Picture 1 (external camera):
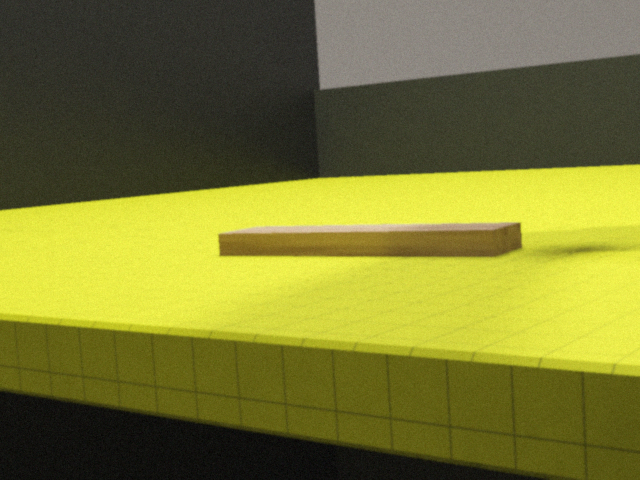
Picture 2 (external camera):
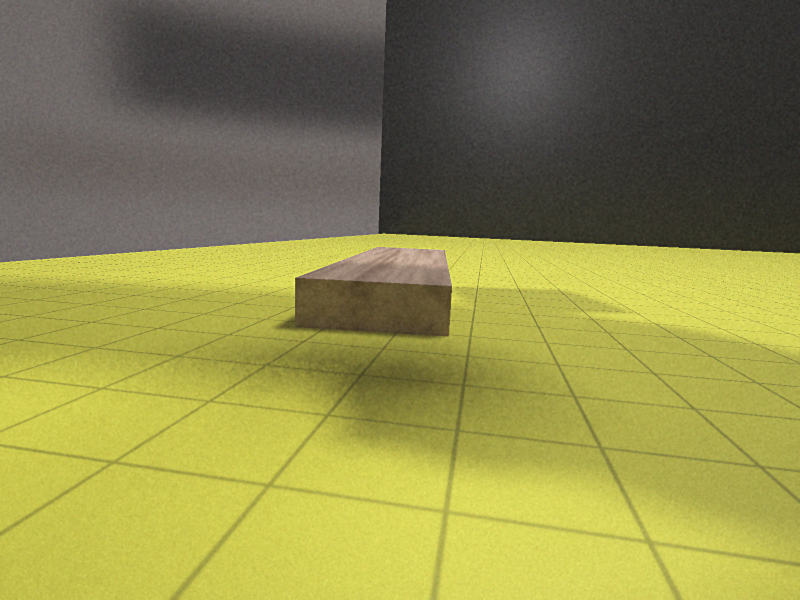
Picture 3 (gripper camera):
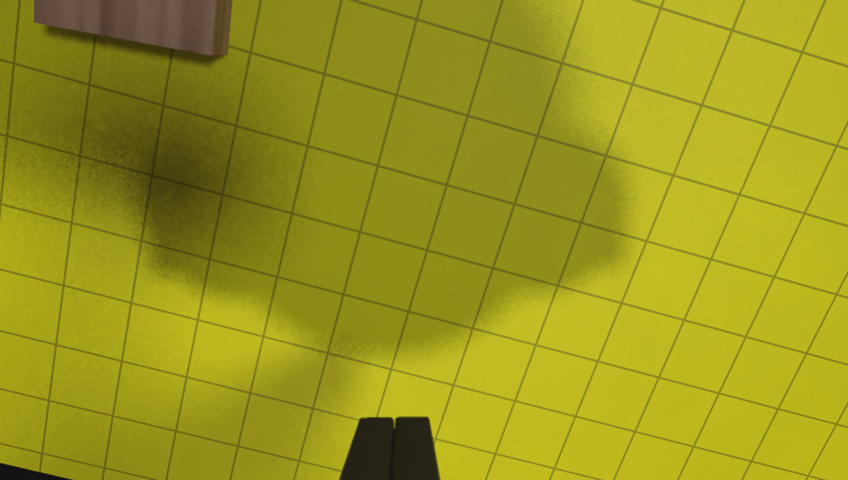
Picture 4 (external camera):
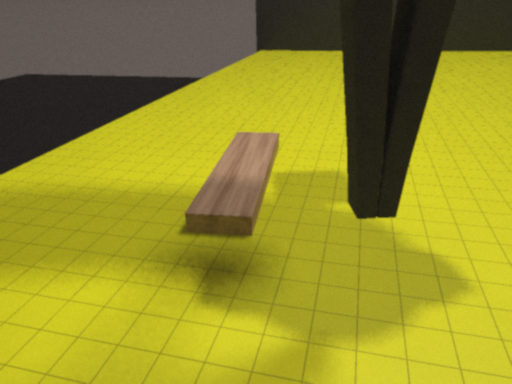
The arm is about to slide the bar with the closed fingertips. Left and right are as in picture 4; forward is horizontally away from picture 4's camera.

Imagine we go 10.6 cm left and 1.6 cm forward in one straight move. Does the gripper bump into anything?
No.
